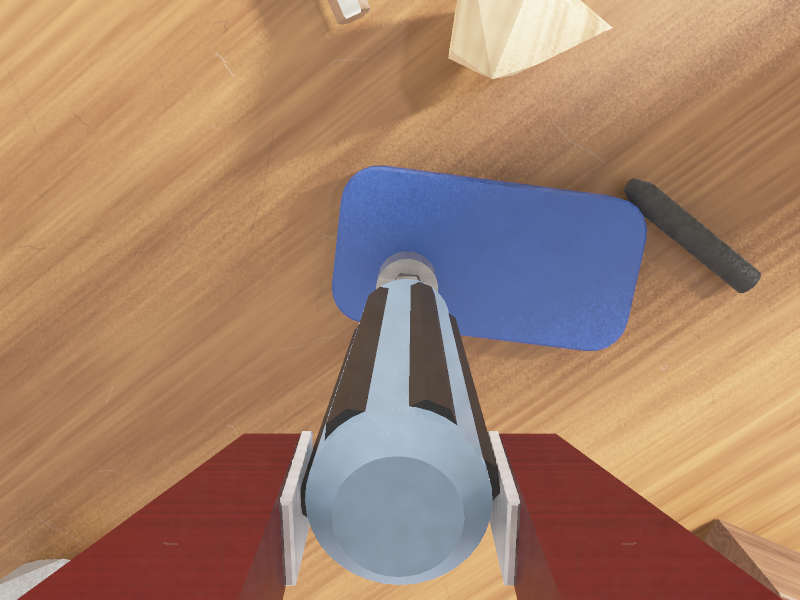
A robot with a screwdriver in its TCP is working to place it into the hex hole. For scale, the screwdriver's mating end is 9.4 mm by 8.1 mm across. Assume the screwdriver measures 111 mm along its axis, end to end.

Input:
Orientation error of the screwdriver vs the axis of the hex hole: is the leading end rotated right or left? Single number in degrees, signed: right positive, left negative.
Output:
1
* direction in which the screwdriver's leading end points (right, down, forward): [0.02, -0.21, 0.98]
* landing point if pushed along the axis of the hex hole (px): (407,289)

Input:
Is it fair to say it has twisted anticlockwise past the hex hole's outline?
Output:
Yes

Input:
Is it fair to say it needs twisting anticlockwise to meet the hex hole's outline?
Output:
No
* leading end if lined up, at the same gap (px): (407,290)

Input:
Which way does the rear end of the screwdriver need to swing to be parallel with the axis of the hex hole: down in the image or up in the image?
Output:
down

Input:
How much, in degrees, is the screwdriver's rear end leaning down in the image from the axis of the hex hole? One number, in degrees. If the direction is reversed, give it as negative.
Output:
-2
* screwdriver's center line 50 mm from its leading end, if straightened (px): (408,352)

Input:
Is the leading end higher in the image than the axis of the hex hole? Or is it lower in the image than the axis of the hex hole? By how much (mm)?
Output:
0 mm
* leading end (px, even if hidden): (407,291)

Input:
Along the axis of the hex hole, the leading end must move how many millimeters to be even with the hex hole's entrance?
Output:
Hard to tell when looking along the axis: about 0 to 7 mm. A look from the side would help.
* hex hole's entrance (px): (407,289)
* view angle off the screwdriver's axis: 11°

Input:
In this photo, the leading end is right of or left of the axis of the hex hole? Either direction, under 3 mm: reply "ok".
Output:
ok
